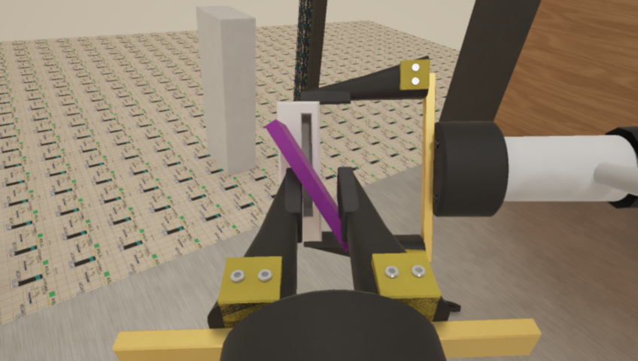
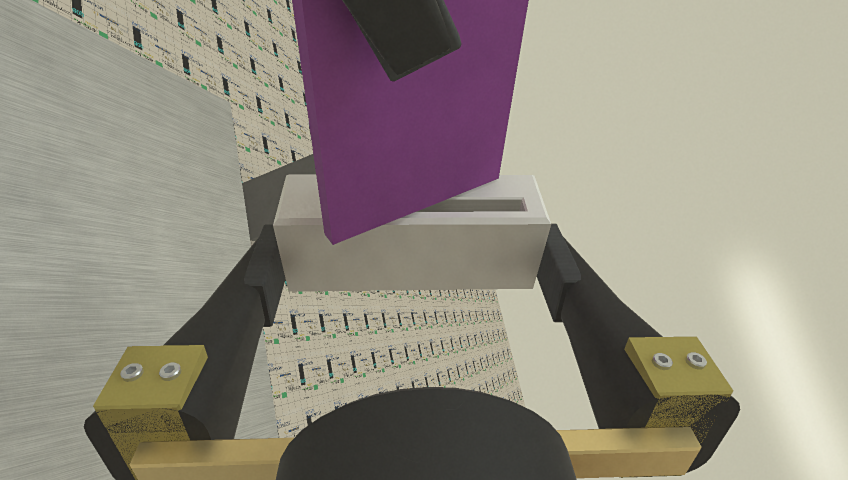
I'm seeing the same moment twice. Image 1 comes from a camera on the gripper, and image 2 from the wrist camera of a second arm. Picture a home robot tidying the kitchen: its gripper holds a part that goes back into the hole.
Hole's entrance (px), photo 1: x=307, y=166
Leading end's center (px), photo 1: x=309, y=171
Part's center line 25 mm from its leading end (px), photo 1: x=310, y=175
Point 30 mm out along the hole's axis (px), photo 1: x=308, y=170
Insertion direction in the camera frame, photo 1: [-0.04, -0.12, 0.99]
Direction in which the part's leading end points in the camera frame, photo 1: [-0.03, -0.12, 0.99]
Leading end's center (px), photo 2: x=418, y=204
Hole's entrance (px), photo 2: x=426, y=204
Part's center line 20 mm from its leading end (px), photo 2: x=419, y=152
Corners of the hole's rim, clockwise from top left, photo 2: x=328, y=198, x=522, y=198, x=525, y=210, x=326, y=210
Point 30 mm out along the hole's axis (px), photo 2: x=430, y=123
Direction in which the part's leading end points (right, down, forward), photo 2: [-0.03, 0.73, 0.68]
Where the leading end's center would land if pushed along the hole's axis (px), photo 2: x=418, y=207
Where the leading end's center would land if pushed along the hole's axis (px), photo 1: x=309, y=170
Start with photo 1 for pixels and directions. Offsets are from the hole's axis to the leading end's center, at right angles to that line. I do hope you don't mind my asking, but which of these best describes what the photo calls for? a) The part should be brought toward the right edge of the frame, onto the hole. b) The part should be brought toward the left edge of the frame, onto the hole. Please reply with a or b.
b
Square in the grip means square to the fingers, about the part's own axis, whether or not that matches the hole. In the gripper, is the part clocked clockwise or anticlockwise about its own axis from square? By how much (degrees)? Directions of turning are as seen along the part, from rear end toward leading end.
Anticlockwise, 31.4 deg
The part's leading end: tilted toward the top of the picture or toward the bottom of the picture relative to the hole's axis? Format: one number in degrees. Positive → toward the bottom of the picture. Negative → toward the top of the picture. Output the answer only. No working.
0.0
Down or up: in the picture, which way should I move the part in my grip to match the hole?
up
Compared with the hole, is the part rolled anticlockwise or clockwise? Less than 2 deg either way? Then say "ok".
Anticlockwise
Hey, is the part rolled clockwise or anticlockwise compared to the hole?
Anticlockwise
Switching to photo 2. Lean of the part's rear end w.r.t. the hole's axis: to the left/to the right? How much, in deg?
0.0 deg
